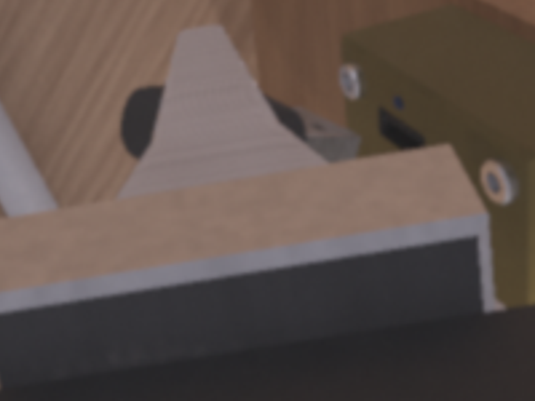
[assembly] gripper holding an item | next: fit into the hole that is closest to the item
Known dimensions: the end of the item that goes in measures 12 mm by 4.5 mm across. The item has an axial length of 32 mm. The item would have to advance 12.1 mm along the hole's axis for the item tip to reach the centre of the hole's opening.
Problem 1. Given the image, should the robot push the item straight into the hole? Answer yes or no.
No. Swing the item's back end 12° toward the bottom of the picture and 27° away from the viewer, pivoting on its tip. Move the item 3.0 mm toward the bottom of the picture and 1.9 mm away from the viewer. Then slide it straight in.

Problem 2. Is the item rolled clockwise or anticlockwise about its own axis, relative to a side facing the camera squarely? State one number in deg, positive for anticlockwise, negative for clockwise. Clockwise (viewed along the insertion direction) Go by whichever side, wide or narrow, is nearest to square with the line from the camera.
-19
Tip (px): (326, 136)
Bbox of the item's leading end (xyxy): [292, 106, 362, 167]
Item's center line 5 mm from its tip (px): (302, 135)
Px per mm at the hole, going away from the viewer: 3.2
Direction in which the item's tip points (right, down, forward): [0.76, 0.09, 0.64]
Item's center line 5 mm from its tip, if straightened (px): (294, 145)
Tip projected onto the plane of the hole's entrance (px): (400, 113)
